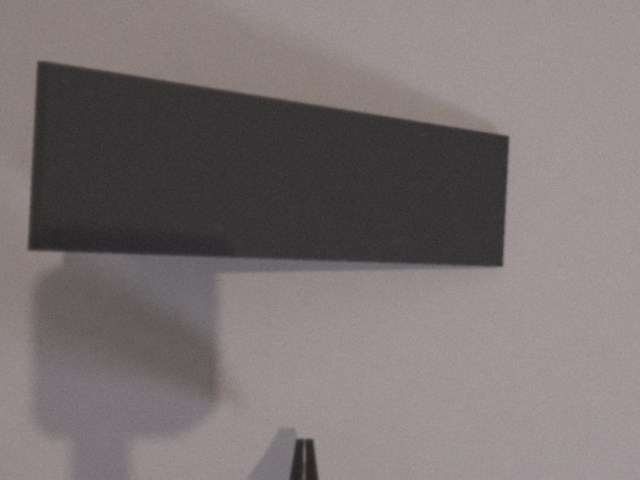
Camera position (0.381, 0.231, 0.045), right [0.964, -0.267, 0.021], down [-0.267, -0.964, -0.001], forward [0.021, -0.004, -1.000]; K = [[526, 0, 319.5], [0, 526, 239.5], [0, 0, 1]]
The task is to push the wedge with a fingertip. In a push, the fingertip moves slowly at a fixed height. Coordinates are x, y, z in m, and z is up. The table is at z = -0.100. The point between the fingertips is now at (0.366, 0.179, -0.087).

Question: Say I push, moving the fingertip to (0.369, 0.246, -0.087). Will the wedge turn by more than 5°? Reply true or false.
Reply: false

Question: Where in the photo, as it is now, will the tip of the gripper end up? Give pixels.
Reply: (246, 192)

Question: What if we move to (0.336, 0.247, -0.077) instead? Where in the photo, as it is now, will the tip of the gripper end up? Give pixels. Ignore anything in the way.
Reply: (99, 225)

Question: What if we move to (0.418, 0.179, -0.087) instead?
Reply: (502, 397)

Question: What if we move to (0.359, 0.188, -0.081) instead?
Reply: (267, 438)

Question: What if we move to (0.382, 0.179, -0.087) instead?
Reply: (367, 435)
